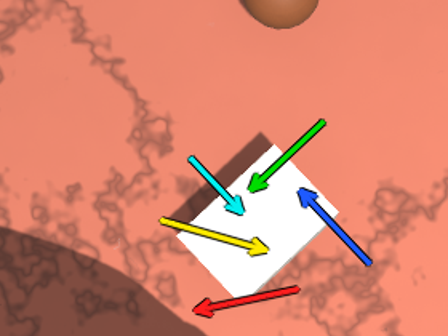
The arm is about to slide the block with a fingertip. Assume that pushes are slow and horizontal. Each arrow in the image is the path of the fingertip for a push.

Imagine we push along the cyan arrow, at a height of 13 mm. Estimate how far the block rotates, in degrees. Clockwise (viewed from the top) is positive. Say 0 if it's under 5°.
0
